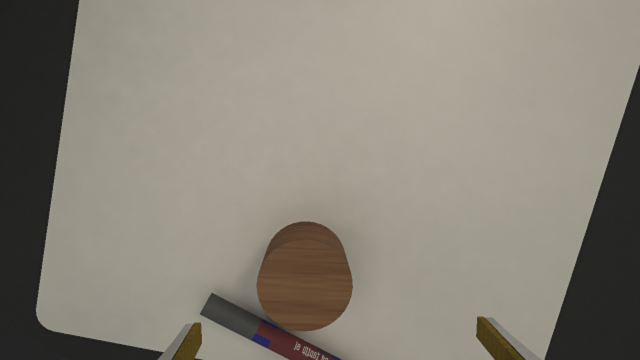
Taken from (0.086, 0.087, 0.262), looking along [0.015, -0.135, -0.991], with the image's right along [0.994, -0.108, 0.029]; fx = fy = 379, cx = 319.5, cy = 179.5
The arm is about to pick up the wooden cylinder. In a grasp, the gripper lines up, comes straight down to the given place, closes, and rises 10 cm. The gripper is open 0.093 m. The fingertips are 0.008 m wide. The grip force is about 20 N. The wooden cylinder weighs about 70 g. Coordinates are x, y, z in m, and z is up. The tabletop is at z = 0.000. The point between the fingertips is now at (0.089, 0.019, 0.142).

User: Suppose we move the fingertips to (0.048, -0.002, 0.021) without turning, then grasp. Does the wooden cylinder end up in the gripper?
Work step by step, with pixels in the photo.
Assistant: Open fingertips: (194, 272) and (336, 269)
Their height above the table: 0.021 m
Way in: a finger hits the wooden cylinder at (341, 278).
Answer: No
